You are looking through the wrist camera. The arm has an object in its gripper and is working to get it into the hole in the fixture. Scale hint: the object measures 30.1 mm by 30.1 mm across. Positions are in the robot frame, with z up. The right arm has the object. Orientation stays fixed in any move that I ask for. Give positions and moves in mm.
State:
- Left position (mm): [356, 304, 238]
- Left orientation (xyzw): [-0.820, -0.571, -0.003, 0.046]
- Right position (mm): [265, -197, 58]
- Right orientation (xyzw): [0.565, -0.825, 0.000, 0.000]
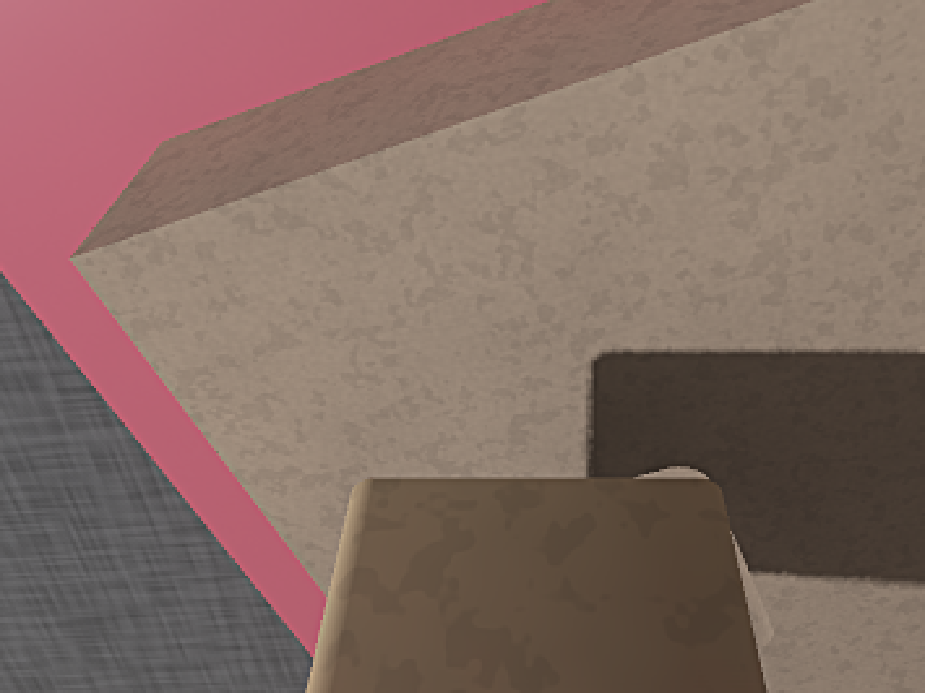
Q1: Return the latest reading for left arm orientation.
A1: [-0.820, -0.571, -0.003, 0.046]
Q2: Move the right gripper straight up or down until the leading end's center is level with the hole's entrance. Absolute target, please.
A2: [265, -197, 43]
